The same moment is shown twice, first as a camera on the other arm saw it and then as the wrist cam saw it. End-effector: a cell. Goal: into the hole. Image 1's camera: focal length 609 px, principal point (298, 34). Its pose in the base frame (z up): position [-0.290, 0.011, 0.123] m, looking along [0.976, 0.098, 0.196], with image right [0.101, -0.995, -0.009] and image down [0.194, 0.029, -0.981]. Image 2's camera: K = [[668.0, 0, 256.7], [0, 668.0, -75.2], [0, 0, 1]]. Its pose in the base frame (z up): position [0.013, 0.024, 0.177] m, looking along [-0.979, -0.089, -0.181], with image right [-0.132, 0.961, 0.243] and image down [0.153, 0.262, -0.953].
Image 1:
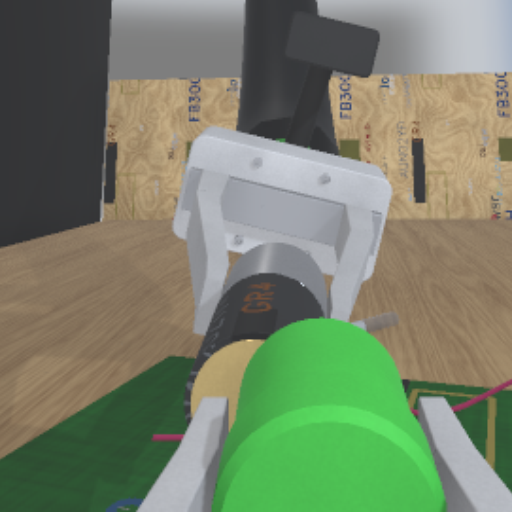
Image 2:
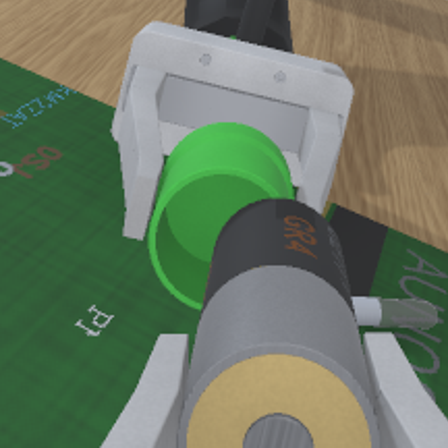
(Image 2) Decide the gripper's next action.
Tilt the cell's tail end 2.4° right, pivoting on its tip. Move the cell 14.1 mm left and 5.3 mm to the near side. Then slide it straight in.
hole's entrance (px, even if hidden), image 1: (321, 399)
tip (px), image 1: (255, 405)
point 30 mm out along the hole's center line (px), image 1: (317, 333)
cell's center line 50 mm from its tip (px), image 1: (273, 307)
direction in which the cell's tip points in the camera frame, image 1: [-0.04, 0.00, -1.00]
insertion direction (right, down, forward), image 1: [0.00, 0.00, -1.00]
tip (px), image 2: (277, 262)
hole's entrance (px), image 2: (221, 240)
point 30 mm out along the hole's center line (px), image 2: (215, 306)
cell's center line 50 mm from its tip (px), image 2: (278, 400)
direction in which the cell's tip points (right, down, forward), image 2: [0.03, 0.02, 1.00]
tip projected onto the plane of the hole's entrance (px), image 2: (277, 261)
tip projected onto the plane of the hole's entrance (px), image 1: (255, 407)
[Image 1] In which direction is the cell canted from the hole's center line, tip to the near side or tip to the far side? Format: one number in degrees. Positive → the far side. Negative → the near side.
-0.1
